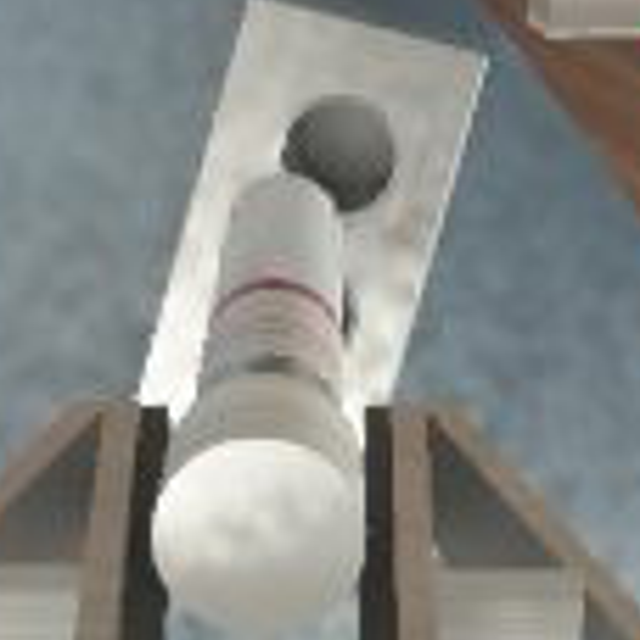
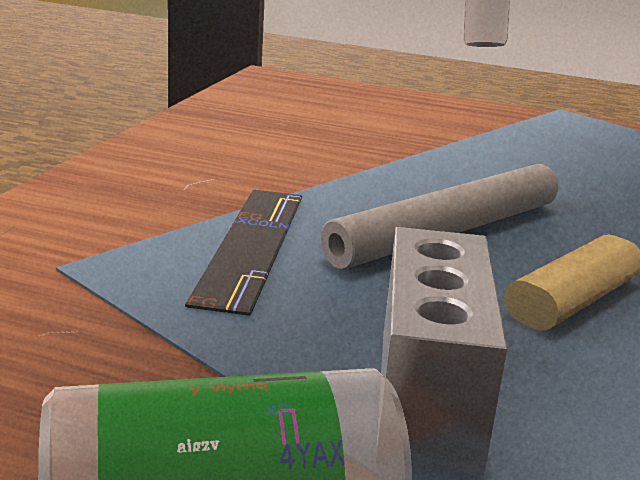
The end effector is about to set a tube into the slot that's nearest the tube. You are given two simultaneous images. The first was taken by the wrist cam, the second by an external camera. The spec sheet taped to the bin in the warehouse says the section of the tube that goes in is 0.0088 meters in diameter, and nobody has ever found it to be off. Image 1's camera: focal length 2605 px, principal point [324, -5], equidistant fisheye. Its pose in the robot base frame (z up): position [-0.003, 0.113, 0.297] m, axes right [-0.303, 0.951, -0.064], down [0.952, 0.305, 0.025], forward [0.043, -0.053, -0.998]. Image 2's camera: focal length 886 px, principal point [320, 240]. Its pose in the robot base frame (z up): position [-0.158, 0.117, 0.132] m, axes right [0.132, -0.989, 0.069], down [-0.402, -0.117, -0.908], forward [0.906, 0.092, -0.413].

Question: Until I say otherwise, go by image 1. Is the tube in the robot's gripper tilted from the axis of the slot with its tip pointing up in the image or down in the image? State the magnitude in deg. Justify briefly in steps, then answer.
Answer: Tip at [282, 225]
50 mm back along its center line: [269, 399]
If it were straight, that would be at [214, 321]
The difference has a component of 78.3 px down in the image
At about 16.61 px/mm, that's 78.3 / 16.61 = 4.7 mm
Its tail end leans asin(4.7 / 50) = 5° that way, so its tip points up in the image
=> up, 5°
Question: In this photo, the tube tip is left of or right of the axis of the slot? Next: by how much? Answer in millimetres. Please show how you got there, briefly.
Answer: Tip at [282, 225], slot at [337, 158]
Gap along the axis ≈ 61.3 mm
Pushed straight in, it lands at [331, 157]
Its miss has a component of 6.6 px left
Scale that way ≈ 9.89 px/mm
Offset = 6.6 / 9.89 = 0.7 mm
=> left, 0.7 mm
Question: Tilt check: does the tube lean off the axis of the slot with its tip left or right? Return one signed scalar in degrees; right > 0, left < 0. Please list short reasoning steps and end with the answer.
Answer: Tip at [282, 225]
50 mm back along its center line: [269, 399]
If it were straight, that would be at [214, 321]
The difference has a component of 54.1 px right
At about 16.97 px/mm, that's 54.1 / 16.97 = 3.2 mm
Its tail end leans asin(3.2 / 50) = 4° that way, so its tip points left
=> -4
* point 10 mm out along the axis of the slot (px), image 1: [331, 167]
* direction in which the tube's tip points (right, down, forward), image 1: [0.00, -0.12, 0.99]
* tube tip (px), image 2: [485, 44]
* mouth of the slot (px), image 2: [443, 309]
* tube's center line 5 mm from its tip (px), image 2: [486, 19]
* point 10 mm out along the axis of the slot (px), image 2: [449, 271]
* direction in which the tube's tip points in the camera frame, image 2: [0.01, 0.94, 0.34]
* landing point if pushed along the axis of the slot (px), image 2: [446, 310]
